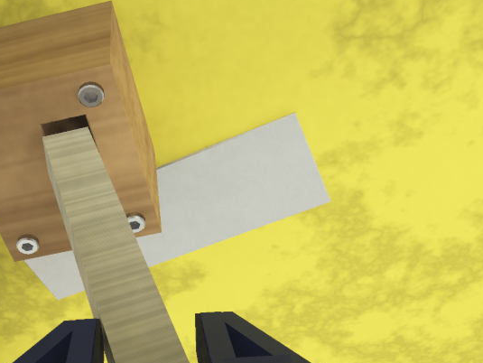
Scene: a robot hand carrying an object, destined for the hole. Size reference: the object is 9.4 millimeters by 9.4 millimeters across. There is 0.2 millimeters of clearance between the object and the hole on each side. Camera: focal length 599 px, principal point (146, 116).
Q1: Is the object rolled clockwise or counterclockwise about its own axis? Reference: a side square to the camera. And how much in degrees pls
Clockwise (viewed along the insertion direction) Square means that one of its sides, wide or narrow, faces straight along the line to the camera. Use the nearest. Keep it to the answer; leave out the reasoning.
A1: 10 degrees clockwise
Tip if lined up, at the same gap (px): (68, 152)
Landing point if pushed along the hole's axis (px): (69, 136)
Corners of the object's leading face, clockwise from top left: (42, 137), (87, 126), (91, 161), (47, 171)

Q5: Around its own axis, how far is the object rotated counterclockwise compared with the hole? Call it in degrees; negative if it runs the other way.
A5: -11

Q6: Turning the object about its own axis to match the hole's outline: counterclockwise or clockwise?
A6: Counterclockwise
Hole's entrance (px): (69, 138)
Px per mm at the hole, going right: 4.7
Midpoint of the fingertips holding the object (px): (149, 334)
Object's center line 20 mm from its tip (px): (92, 216)

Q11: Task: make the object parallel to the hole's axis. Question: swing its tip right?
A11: Yes

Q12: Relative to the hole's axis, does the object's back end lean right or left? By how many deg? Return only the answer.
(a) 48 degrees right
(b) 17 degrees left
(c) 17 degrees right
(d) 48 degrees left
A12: c
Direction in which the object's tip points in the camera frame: [-0.32, -0.56, 0.76]
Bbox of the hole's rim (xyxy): [40, 115, 97, 160]

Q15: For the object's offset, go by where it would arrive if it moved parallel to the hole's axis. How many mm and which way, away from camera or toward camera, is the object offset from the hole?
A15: 1 mm toward the camera.

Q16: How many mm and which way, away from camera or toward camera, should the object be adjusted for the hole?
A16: 1 mm away from the camera.

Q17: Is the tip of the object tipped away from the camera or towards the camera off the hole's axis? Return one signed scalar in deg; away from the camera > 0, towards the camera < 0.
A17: 0
